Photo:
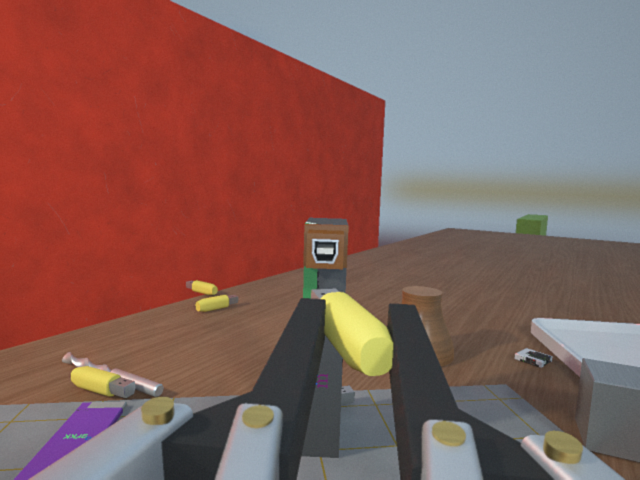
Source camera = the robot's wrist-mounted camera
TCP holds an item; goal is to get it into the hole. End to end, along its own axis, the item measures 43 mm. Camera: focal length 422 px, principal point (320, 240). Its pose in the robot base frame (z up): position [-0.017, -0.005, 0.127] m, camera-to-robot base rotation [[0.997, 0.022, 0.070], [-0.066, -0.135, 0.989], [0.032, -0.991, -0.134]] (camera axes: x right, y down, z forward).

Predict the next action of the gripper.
Swing the item's back end 18° left, pivoting on its tip. Move the item 10.2 mm up in the image. Then guide it straight in.
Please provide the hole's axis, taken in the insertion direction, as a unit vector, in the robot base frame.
[0.10, 1.00, 0.00]
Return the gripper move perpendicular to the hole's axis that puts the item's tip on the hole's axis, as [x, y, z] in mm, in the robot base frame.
[-0.4, 0.0, 10.2]
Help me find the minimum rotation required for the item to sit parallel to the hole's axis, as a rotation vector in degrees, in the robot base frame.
[-1, 0, -18]
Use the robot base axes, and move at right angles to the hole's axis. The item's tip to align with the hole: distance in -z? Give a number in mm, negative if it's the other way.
-10.2
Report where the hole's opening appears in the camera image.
(325, 251)
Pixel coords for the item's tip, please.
(322, 300)
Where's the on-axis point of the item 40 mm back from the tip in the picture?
(371, 350)
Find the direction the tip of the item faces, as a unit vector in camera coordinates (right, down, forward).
[-0.27, -0.15, 0.95]
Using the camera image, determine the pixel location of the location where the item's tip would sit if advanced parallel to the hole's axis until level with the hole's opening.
(325, 276)
